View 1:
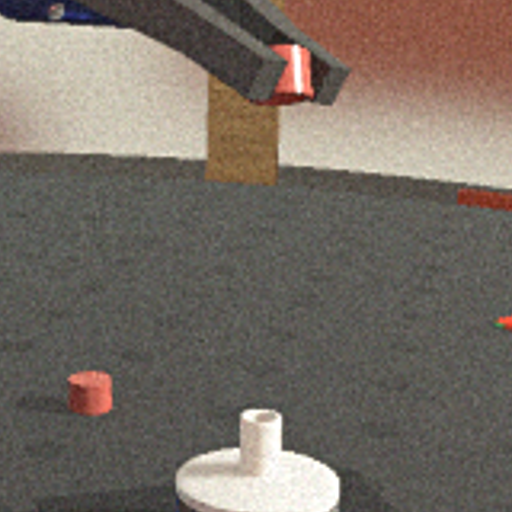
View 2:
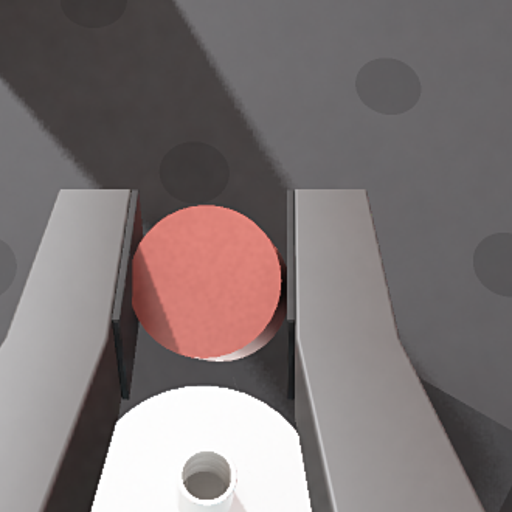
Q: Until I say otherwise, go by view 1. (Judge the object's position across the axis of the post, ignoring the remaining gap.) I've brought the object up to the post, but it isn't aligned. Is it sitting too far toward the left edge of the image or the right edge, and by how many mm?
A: The right edge, 1.0 mm

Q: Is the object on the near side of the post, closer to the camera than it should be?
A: No

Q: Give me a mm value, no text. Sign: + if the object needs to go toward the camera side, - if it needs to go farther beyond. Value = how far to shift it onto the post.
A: 1.4

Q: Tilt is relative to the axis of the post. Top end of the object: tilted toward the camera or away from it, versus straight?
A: Away

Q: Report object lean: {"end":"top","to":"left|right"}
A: {"end":"top","to":"left"}

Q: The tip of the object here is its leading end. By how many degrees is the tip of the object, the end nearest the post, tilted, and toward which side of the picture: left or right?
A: 7° to the right

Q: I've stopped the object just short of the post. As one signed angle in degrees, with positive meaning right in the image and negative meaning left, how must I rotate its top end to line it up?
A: 7°
